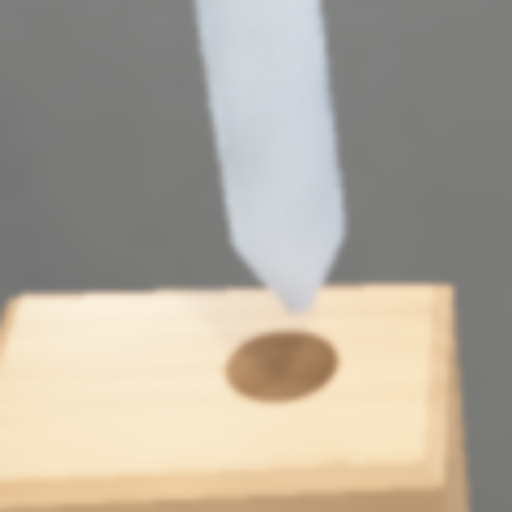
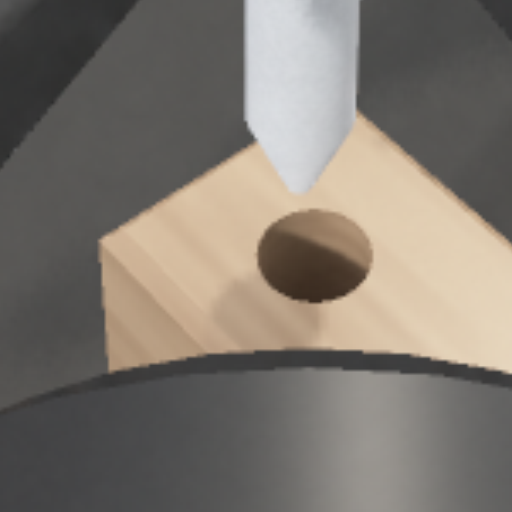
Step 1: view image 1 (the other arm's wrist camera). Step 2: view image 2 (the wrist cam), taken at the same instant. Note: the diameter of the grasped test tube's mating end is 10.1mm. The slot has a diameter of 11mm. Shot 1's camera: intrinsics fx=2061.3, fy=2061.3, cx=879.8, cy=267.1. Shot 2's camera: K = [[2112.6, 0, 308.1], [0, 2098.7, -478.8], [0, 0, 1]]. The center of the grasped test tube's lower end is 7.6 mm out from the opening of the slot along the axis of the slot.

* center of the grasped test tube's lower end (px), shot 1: (298, 305)
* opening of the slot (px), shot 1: (282, 365)
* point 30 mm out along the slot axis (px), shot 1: (245, 111)
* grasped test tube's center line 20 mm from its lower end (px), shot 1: (276, 136)
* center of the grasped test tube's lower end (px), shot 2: (299, 183)
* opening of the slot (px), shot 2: (314, 254)
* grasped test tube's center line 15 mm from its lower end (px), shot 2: (301, 65)
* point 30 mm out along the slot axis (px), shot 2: (315, 21)
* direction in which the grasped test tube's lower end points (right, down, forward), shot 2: [-0.01, 0.87, 0.49]
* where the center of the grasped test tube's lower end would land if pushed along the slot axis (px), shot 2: (299, 239)
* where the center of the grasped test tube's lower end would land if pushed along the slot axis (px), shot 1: (306, 365)
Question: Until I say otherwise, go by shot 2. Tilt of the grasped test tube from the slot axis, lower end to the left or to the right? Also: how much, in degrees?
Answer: 1° left
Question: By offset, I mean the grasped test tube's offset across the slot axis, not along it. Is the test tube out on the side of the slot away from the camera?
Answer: Yes
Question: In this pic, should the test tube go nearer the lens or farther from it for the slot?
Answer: Nearer
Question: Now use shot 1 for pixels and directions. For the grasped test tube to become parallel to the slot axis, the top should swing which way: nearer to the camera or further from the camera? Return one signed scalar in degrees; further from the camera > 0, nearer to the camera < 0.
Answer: 1
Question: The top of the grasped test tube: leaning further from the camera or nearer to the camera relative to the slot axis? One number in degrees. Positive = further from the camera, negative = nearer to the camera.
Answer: -1
